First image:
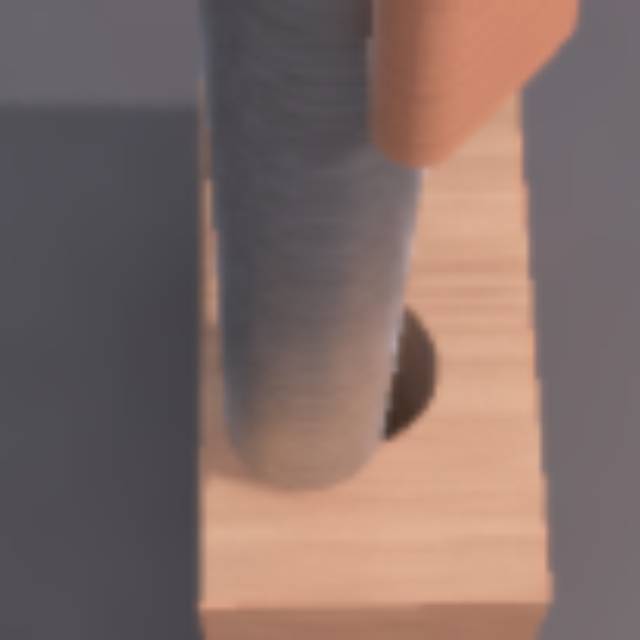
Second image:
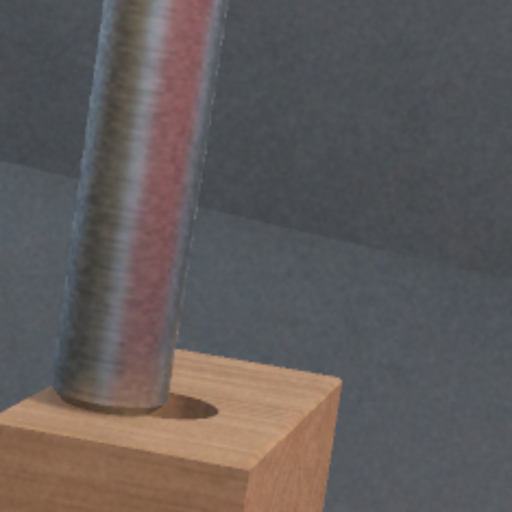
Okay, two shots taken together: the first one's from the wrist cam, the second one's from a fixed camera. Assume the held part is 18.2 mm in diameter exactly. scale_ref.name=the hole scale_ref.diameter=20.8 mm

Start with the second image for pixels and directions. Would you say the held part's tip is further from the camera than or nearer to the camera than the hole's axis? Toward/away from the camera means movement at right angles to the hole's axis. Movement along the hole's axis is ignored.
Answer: nearer

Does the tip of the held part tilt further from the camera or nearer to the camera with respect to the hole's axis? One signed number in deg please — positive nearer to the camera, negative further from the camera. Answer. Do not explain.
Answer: -1.3

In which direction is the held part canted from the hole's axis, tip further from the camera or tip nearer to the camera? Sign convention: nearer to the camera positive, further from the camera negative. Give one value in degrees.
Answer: -1.3

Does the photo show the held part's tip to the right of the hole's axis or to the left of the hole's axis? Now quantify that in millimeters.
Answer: 7.1 mm left

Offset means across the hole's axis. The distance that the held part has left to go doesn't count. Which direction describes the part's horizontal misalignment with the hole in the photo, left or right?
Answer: Left

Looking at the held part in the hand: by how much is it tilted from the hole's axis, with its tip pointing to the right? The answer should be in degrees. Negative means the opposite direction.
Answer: -0.8

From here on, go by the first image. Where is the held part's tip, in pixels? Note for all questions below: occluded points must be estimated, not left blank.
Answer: (304, 423)

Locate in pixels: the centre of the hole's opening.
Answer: (350, 366)

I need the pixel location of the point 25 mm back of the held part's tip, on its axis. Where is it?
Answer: (309, 329)

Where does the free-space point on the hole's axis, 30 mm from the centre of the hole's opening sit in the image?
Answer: (357, 239)

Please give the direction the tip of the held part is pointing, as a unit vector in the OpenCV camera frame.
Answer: [-0.11, 0.33, 0.94]

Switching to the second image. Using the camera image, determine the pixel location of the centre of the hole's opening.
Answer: (153, 403)

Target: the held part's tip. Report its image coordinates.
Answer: (107, 402)

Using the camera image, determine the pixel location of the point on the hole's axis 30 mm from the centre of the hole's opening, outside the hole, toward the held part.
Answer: (178, 215)

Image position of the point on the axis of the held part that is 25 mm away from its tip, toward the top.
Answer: (130, 244)

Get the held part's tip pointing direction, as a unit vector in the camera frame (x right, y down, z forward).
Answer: [-0.15, 0.97, 0.21]

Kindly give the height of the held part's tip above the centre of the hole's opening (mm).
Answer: 0.3

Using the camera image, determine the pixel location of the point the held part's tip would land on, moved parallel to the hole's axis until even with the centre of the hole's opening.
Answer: (107, 405)

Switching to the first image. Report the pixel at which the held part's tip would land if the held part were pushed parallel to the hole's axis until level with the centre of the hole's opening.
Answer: (304, 424)
